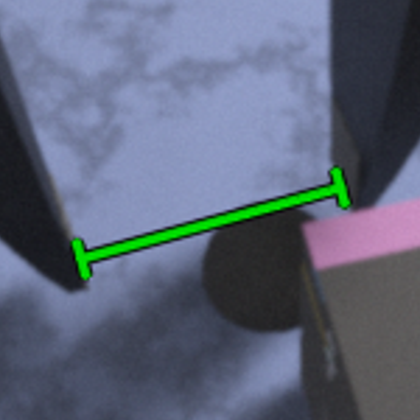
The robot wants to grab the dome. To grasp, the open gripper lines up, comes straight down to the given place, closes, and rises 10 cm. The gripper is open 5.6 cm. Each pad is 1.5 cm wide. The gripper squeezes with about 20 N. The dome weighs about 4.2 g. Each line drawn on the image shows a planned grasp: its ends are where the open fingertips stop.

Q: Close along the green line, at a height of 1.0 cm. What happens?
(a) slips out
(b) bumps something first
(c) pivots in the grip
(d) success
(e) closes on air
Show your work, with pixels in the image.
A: Open fingertips: (81, 259) and (340, 187)
Way in: clear.
The fingers overlap it by 0.5 cm from their tips.
They meet a corner or a slope.
That's too steep for friction to hold.
Answer: a
